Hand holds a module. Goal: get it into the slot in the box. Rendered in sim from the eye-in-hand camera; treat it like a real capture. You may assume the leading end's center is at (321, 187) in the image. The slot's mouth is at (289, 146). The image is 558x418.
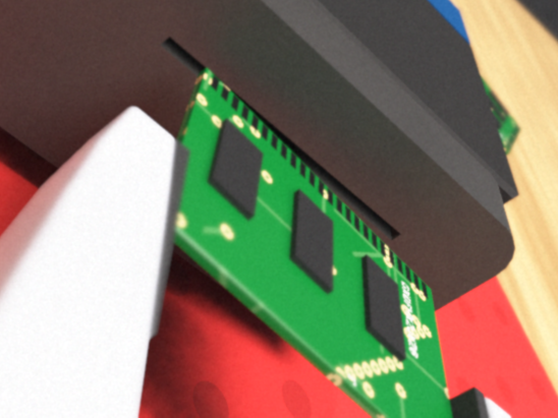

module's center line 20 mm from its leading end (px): (320, 271)
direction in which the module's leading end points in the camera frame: [0.05, -0.45, 0.89]
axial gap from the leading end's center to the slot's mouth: 6 mm
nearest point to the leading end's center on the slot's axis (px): (289, 170)
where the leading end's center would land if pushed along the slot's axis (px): (320, 163)
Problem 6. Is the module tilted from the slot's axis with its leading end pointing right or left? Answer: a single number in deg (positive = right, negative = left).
1.5
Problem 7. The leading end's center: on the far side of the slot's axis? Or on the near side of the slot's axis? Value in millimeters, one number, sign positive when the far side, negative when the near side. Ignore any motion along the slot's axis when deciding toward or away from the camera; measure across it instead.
3
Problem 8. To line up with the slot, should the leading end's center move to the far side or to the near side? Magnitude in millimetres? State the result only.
near side, 3 mm
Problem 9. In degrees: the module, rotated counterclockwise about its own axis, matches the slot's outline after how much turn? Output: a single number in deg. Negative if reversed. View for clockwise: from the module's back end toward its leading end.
1.4
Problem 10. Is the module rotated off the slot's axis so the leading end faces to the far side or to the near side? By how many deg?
far side, 7.8°
